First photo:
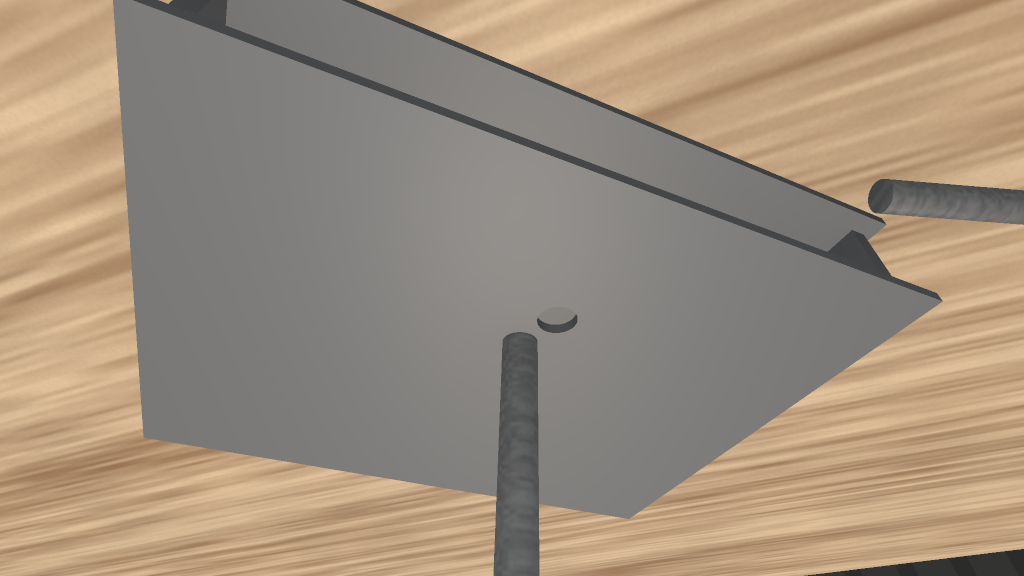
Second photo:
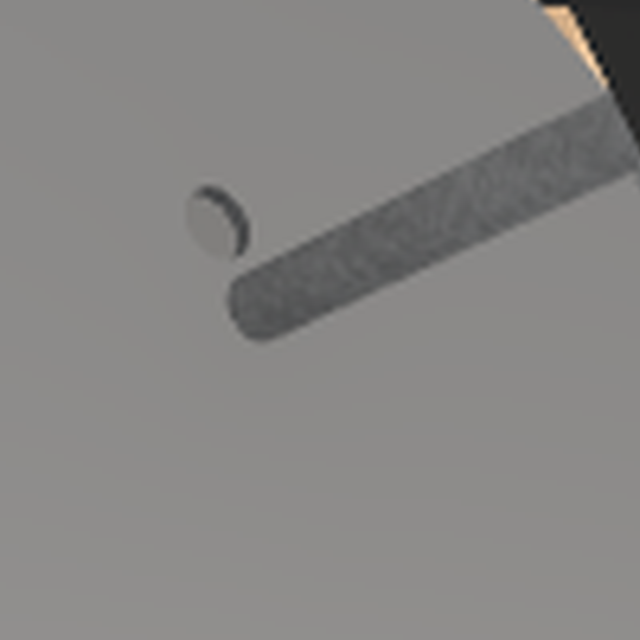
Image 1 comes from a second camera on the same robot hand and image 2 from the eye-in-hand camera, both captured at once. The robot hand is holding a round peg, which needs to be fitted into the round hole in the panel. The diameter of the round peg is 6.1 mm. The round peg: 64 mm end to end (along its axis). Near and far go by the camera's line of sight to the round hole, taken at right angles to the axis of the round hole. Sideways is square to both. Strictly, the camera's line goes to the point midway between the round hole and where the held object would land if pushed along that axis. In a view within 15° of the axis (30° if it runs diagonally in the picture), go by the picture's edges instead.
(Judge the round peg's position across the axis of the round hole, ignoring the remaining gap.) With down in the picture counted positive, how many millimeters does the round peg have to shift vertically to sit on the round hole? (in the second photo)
-7.7 mm
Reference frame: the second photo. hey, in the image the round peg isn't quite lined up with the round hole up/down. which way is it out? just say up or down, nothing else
down
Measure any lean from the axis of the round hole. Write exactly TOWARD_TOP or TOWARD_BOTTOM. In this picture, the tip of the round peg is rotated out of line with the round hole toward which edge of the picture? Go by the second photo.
TOWARD_TOP
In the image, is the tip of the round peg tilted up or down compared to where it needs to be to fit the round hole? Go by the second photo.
up
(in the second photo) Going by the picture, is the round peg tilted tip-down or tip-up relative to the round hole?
tip-up
